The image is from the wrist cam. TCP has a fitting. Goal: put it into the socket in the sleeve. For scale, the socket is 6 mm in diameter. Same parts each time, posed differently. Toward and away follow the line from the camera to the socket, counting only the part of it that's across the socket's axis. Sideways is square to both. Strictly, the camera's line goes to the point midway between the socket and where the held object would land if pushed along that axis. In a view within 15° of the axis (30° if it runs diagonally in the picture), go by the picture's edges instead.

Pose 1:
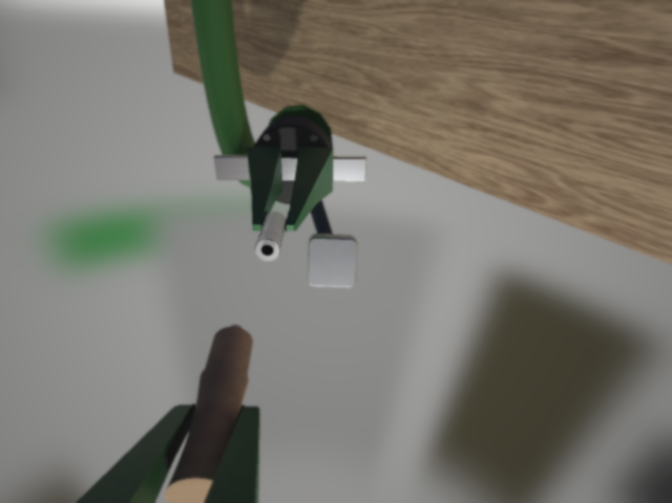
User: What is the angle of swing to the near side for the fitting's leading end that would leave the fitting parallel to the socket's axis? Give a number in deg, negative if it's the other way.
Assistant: -1

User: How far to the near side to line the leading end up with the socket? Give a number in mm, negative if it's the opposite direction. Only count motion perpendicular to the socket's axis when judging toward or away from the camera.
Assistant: 5

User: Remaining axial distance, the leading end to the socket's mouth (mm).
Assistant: 51 mm

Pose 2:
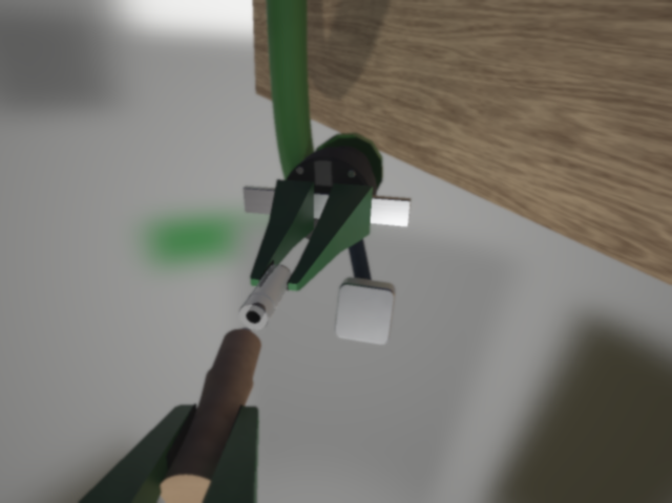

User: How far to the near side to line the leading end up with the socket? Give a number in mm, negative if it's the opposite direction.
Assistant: -1

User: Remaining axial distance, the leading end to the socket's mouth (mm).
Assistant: 10 mm

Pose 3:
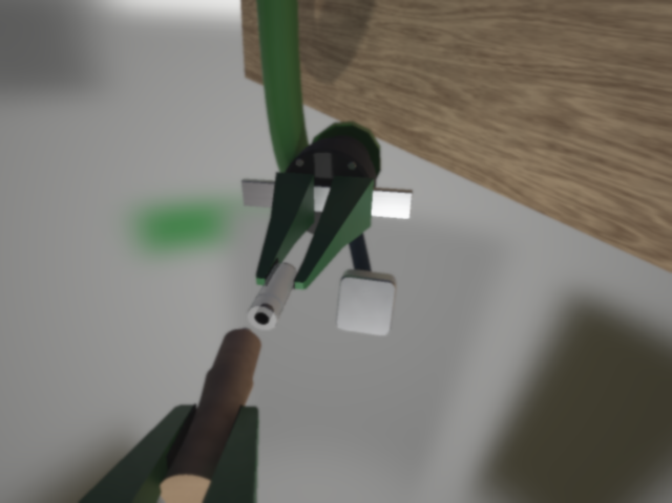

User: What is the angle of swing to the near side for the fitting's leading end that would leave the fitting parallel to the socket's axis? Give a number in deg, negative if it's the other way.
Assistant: 4

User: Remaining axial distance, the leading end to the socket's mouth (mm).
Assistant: 9 mm

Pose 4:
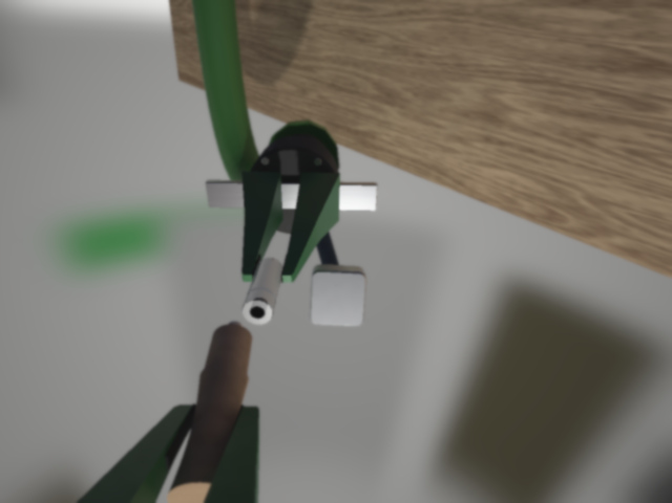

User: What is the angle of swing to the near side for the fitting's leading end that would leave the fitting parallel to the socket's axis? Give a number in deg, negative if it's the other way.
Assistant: -3

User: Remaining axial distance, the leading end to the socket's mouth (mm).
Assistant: 11 mm

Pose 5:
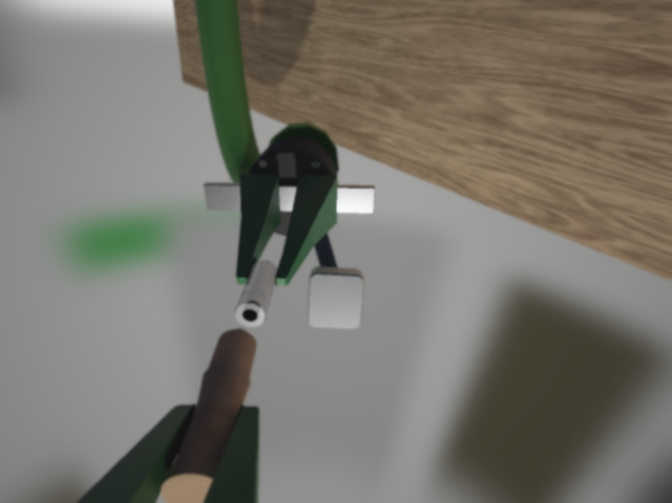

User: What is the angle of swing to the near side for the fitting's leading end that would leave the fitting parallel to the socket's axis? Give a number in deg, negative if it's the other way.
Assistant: 1

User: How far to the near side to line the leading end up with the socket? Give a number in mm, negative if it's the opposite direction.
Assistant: 1

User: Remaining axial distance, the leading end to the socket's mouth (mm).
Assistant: 10 mm

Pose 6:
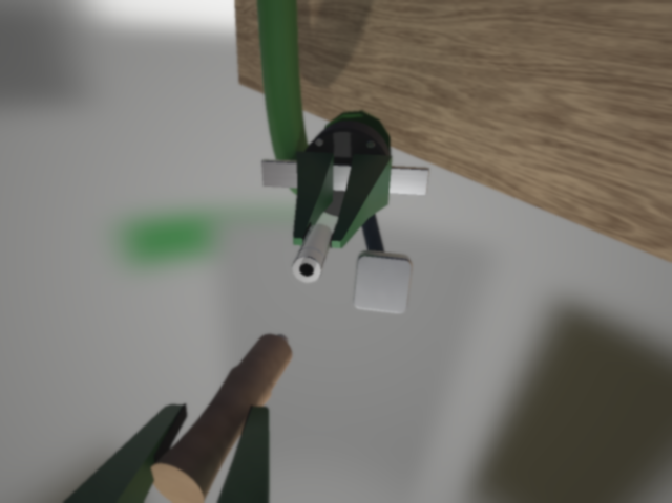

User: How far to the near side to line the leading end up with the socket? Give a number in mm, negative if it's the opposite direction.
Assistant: 16

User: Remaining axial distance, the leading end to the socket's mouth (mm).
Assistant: 24 mm

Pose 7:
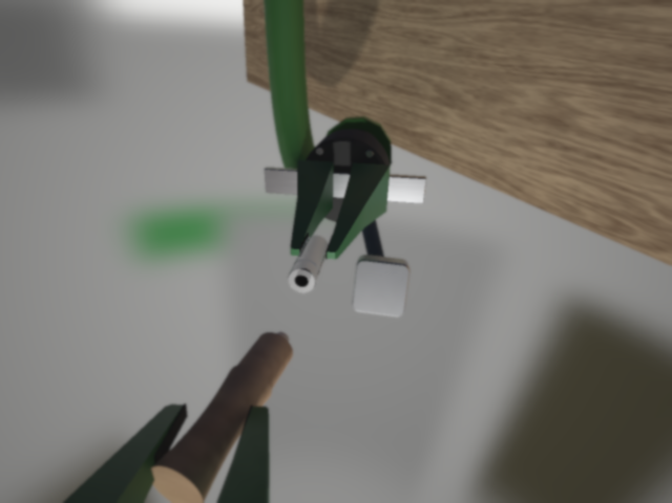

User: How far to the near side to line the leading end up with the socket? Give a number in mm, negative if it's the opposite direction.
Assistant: 5

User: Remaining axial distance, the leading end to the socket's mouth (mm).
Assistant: 30 mm

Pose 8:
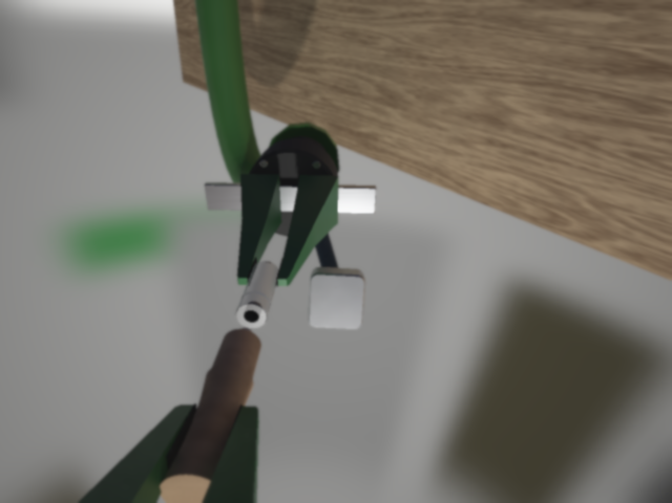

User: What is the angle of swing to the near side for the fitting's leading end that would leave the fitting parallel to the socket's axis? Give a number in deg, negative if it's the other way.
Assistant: 0

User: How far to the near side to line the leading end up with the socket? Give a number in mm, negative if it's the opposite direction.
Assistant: 0

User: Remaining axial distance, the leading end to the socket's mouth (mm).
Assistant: 10 mm
